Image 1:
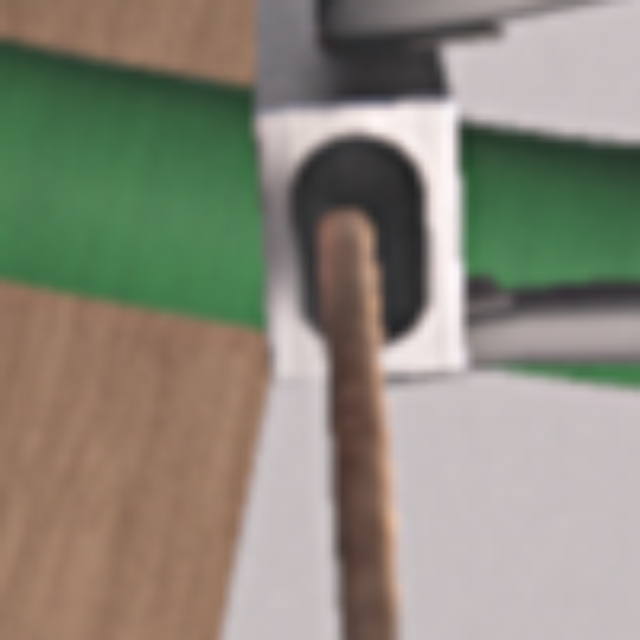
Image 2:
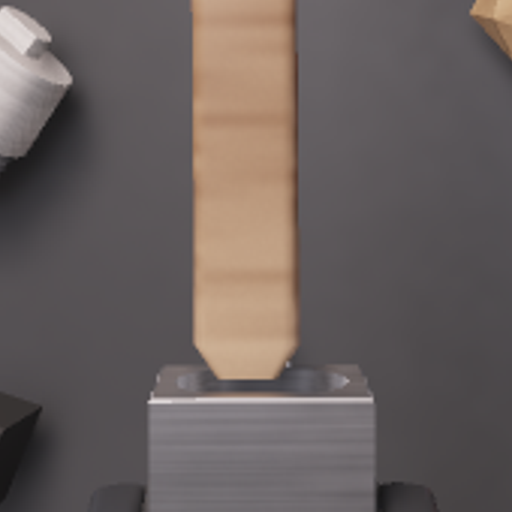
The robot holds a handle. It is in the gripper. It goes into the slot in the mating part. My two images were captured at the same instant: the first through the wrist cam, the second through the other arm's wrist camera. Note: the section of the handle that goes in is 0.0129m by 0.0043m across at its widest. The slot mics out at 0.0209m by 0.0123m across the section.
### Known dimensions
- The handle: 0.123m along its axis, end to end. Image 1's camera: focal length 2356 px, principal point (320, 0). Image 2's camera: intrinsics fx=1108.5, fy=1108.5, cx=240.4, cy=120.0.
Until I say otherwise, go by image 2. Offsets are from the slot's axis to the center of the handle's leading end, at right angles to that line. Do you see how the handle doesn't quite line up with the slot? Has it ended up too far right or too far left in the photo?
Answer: It's ended up too far left.

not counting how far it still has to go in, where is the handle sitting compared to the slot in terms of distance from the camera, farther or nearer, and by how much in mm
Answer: farther, 1.4 mm

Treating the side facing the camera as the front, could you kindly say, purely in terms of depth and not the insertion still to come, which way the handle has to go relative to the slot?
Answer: Toward the front
